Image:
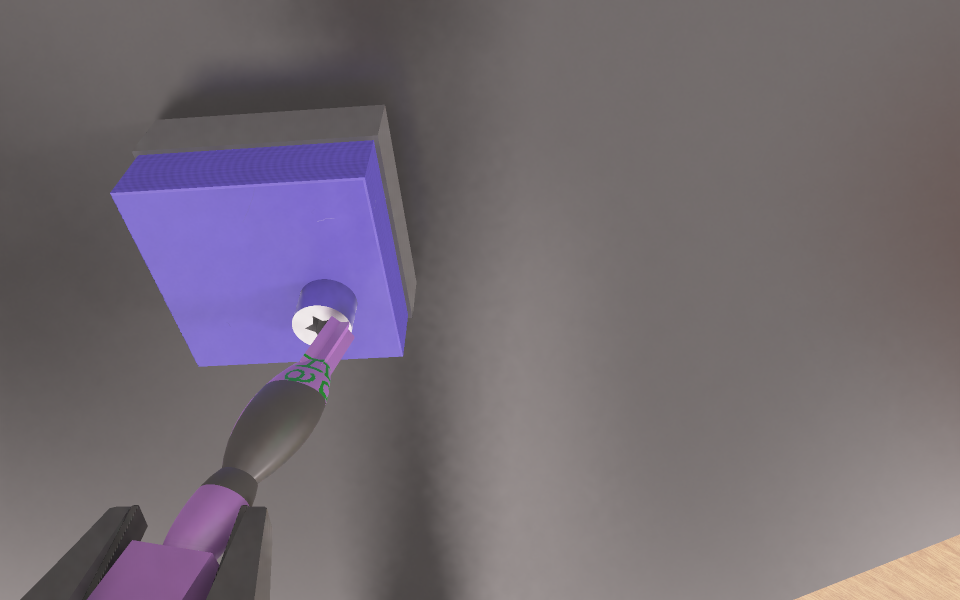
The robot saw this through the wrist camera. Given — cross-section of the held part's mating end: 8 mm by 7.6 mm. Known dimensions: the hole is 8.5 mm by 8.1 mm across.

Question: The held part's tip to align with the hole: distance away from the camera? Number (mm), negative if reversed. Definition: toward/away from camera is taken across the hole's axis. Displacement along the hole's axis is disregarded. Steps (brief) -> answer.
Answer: Tip at (340, 328), hole at (321, 327)
Gap along the axis ≈ 2.9 mm
Pushed straight in, it lands at (342, 320)
Its miss has a component of 11.1 px towards the camera
Scale that way ≈ 2.79 px/mm
Offset = 11.1 / 2.79 = 4.0 mm
Answer: 4.0
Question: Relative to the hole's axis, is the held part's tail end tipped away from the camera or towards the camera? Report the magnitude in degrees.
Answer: 0°
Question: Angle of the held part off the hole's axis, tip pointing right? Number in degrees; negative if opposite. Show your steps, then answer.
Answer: Tip at (340, 328)
50 mm back along its center line: (234, 484)
If it were straight, that would be at (300, 504)
The difference has a component of 69.3 px left
At about 5.28 px/mm, that's 69.3 / 5.28 = 13.1 mm
Its tail end leans asin(13.1 / 50) = 15° that way, so its tip points right
Answer: 15
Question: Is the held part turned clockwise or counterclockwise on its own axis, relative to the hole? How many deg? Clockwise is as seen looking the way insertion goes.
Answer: 4° counterclockwise
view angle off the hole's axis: 45°
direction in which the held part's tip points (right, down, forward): [0.25, -0.58, 0.78]
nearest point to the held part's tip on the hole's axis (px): (319, 335)
